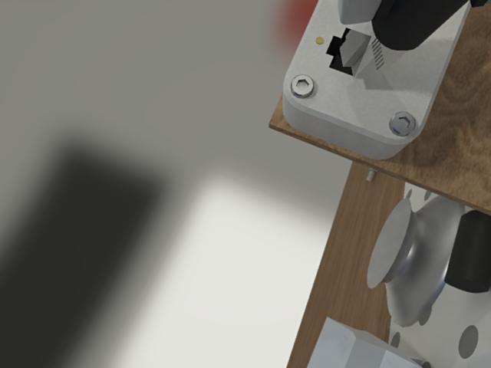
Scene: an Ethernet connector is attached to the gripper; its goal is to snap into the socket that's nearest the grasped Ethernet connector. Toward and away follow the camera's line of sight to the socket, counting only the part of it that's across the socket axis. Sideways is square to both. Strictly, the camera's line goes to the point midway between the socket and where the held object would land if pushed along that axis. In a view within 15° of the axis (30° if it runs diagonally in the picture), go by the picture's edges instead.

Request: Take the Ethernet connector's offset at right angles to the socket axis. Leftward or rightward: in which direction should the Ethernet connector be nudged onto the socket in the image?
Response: Leftward

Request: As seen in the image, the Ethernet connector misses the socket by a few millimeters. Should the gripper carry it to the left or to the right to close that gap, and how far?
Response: To the left, 3.1 mm

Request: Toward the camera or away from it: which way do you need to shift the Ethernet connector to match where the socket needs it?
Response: Away

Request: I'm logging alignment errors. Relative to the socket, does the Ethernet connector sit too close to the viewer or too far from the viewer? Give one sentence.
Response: It sits too close to the viewer.

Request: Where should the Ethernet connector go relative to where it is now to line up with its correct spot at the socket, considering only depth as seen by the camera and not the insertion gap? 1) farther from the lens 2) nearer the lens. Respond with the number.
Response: 1

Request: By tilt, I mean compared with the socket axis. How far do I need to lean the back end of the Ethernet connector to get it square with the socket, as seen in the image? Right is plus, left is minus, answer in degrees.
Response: -13.0°

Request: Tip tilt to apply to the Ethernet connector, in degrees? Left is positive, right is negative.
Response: -13.0°

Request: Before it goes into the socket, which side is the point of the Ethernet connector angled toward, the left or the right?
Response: It's angled toward the left.

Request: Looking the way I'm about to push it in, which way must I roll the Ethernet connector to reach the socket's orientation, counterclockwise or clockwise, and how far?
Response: Clockwise, 30.3°.

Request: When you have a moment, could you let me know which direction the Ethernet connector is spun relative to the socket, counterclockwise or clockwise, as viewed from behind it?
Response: Counterclockwise

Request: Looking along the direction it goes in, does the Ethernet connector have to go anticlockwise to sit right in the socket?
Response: No

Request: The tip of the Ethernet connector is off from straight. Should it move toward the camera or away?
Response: away
